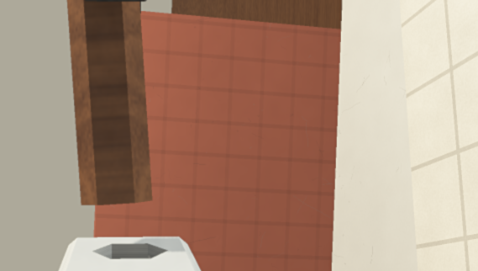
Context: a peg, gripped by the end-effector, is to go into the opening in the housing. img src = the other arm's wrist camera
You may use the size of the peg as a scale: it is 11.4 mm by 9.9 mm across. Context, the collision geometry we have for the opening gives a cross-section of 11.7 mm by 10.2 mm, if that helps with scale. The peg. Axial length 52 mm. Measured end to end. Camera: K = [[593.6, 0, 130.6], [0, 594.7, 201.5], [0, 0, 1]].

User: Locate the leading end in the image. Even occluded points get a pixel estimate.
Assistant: (116,202)
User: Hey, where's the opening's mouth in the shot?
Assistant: (130,250)
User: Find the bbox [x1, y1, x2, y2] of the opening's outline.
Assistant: [94, 243, 166, 259]
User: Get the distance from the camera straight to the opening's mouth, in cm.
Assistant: 9.1 cm
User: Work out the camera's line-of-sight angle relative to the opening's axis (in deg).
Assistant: 77°
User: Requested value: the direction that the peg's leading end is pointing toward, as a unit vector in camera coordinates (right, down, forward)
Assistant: [0.07, 1.00, 0.04]
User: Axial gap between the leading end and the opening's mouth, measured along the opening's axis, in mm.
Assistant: 6.7 mm
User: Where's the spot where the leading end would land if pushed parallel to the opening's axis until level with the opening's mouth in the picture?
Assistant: (117,243)
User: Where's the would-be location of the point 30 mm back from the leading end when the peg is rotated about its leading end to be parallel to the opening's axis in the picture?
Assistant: (114,7)
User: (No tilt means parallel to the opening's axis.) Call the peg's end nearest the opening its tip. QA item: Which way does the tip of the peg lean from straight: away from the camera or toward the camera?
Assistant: The tip leans 6° toward the camera.
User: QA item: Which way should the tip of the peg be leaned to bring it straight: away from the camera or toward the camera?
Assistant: The tip should be leaned 6° away from the camera.
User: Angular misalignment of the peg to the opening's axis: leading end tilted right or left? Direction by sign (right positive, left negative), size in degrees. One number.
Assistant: +3
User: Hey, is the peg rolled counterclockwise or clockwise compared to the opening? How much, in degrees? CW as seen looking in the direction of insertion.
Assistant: 0°
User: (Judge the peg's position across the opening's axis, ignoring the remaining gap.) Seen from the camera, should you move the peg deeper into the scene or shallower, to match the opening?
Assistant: Shallower
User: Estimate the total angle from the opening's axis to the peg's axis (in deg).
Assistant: 7°
